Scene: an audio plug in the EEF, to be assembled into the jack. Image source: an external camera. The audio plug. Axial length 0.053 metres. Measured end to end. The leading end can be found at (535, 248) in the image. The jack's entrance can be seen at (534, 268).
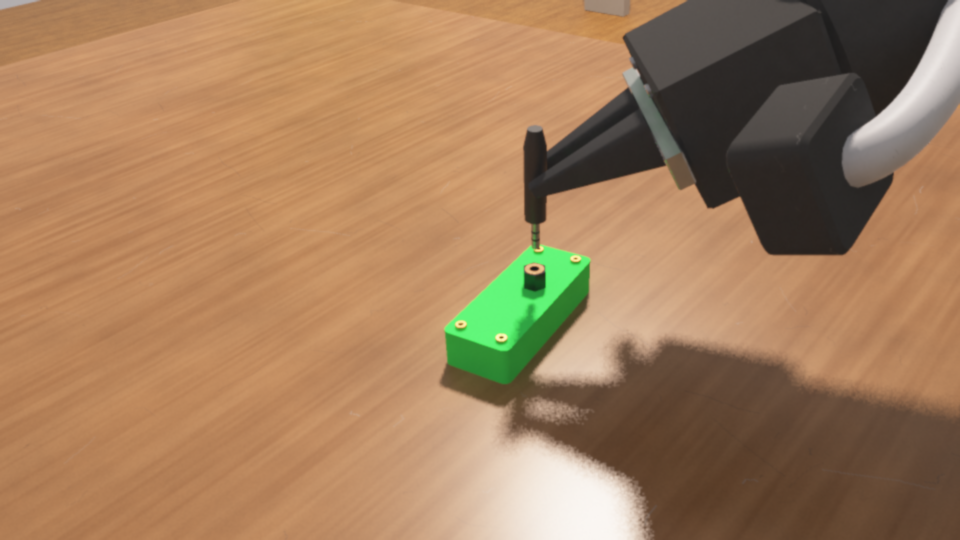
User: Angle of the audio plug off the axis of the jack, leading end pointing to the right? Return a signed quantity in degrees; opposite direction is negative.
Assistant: 0

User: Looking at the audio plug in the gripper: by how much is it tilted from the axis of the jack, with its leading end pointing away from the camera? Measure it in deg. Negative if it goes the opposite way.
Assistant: 3

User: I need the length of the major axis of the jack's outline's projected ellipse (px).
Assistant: 10 px

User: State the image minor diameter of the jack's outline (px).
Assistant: 5 px

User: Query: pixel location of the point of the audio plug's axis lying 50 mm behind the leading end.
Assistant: (534, 135)

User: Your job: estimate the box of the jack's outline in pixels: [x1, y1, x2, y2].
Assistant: [529, 266, 539, 271]

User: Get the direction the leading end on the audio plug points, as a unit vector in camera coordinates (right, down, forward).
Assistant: [0.04, 0.82, 0.57]

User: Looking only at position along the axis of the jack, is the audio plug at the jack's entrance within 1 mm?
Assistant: no

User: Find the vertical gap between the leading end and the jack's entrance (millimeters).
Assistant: 10 mm

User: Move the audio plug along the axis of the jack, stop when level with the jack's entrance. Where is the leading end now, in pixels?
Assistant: (535, 269)

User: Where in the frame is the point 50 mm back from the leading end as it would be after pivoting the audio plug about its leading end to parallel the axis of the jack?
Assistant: (534, 132)
